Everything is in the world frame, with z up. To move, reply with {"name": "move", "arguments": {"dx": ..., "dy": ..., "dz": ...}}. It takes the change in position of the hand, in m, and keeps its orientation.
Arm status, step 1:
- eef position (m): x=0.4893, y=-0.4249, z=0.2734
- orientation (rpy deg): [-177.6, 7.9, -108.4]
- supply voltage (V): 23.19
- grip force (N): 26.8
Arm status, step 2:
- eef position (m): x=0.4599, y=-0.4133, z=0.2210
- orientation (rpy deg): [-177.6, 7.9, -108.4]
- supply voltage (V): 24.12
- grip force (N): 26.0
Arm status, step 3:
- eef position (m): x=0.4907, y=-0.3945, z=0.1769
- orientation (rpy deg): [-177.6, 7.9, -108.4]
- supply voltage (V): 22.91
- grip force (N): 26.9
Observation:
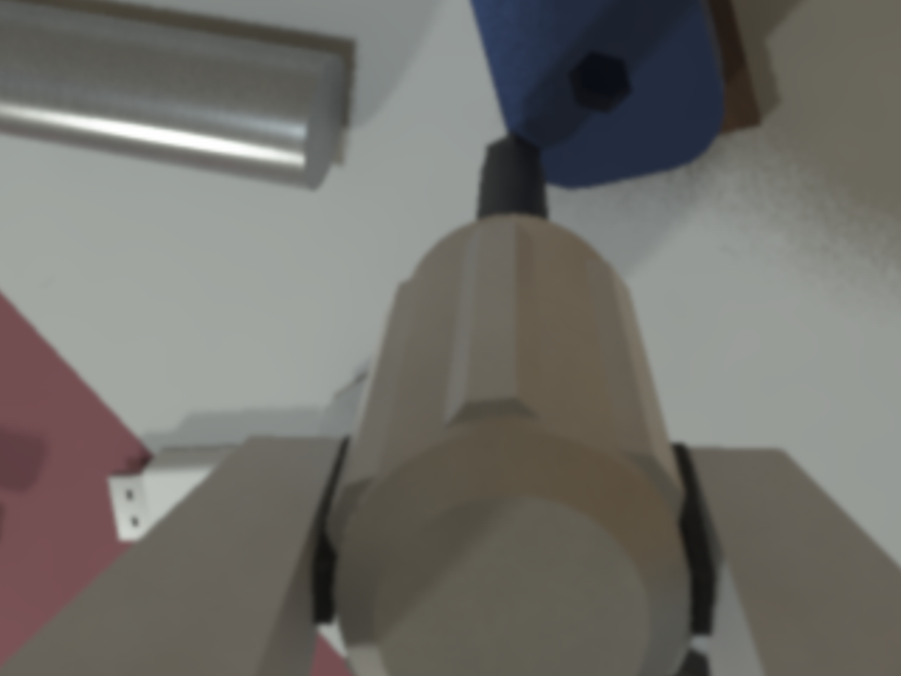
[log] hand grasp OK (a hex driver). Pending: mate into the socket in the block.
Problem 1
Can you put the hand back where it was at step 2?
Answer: {"name": "move", "arguments": {"dx": -0.0308, "dy": -0.0188, "dz": 0.0441}}
